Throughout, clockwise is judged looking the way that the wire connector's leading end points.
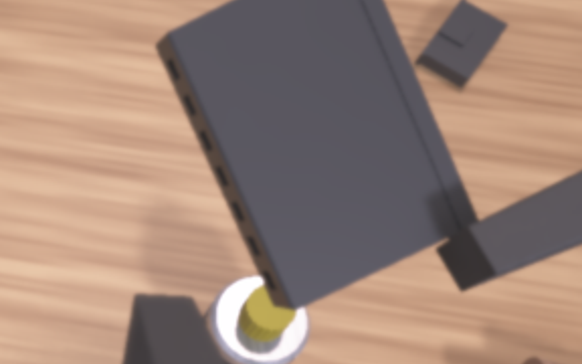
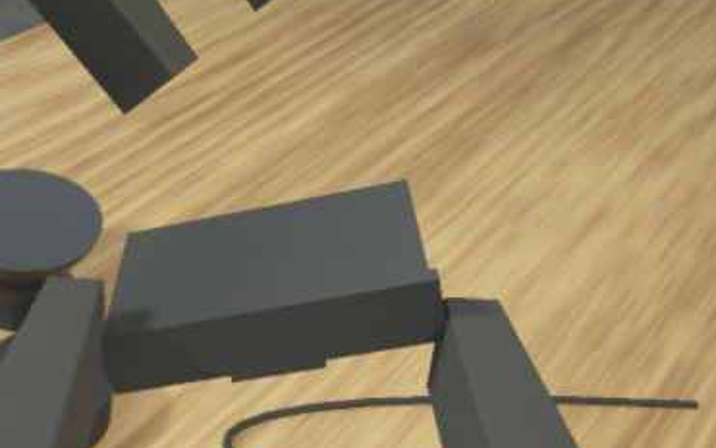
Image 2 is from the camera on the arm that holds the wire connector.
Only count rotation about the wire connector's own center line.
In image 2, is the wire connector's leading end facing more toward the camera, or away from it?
Away

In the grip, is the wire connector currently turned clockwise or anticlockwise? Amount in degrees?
Anticlockwise, 16 degrees

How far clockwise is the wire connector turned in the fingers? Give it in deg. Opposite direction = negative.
-16
